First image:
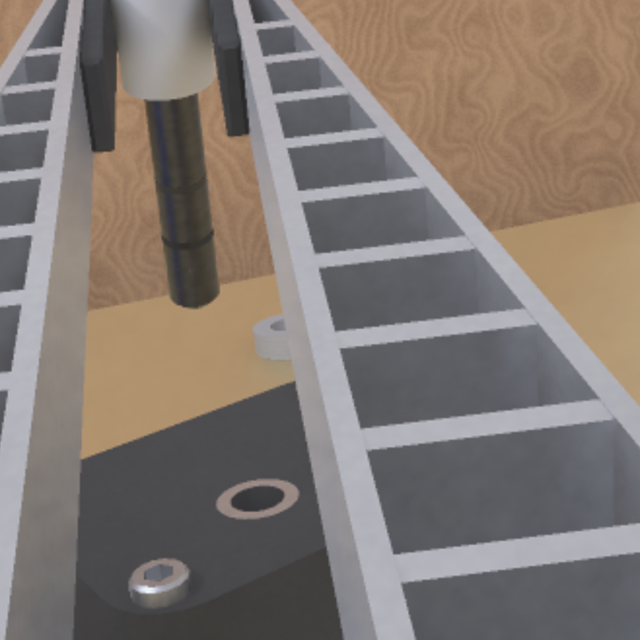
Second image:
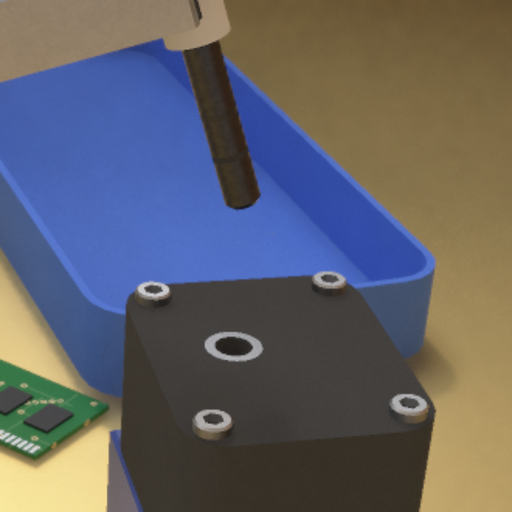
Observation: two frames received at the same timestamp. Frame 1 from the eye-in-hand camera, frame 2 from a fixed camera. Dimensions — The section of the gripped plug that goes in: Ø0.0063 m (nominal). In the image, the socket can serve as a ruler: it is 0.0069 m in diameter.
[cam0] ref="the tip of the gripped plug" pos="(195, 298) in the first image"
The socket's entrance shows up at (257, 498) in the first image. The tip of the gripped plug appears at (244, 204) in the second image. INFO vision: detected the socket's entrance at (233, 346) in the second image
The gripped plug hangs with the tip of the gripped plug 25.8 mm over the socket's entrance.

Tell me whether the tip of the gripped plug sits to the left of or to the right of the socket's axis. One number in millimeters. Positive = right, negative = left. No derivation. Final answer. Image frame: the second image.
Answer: -0.2
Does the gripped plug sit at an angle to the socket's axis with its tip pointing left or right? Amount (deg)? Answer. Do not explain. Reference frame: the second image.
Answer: right, 19 degrees
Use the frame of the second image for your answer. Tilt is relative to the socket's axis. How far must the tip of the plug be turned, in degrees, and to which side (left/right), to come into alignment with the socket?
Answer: 19 degrees, left
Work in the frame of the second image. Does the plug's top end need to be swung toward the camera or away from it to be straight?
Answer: The top end needs to be swung toward the camera.
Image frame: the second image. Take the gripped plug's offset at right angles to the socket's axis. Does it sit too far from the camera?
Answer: Yes.
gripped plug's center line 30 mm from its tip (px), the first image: (168, 78)
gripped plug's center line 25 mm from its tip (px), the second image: (205, 66)
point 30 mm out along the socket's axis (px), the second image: (246, 191)
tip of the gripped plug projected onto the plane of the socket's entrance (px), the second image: (233, 334)
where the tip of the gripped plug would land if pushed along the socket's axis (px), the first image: (225, 507)
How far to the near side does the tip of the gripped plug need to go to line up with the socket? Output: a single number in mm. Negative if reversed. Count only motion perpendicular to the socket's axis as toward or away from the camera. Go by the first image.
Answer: -0.9
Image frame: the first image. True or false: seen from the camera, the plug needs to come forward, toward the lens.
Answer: False
